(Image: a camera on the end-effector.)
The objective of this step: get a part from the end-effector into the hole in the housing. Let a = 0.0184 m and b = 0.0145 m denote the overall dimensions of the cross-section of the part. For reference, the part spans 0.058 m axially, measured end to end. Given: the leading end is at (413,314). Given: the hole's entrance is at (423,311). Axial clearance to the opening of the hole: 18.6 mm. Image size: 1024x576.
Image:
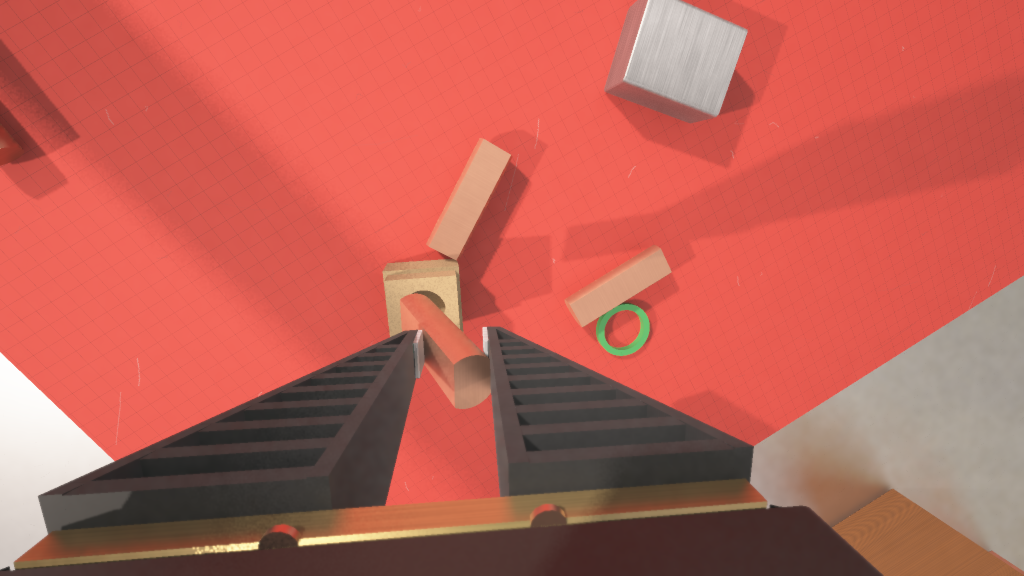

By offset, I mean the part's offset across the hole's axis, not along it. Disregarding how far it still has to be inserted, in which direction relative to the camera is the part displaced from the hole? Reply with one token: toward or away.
toward

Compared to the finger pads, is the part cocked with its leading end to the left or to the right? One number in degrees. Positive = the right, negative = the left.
-24

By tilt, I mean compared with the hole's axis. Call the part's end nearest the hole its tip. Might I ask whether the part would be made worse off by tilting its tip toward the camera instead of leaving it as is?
Yes

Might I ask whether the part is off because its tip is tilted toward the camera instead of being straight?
Yes
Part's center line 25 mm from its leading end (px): (433,338)
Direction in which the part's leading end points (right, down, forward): [-0.49, -0.31, 0.82]
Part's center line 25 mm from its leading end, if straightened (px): (410,334)
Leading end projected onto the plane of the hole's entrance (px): (415,302)
